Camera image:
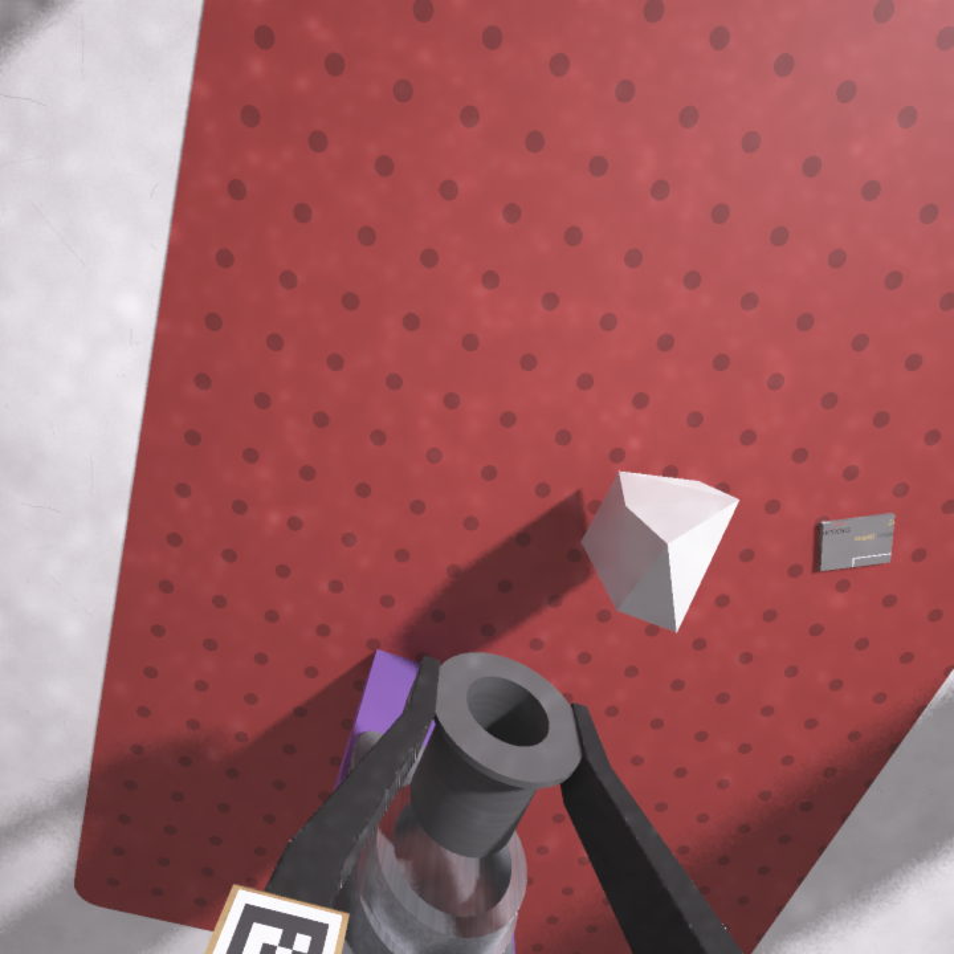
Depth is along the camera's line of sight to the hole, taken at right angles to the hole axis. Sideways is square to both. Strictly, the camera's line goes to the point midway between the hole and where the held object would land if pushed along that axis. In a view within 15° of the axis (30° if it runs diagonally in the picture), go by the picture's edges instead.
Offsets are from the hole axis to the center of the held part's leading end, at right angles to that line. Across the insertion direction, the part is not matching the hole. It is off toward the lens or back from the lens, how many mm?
Back from the lens, 1.7 mm.

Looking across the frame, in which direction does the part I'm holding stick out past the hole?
To the left.

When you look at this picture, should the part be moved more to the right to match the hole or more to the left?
right
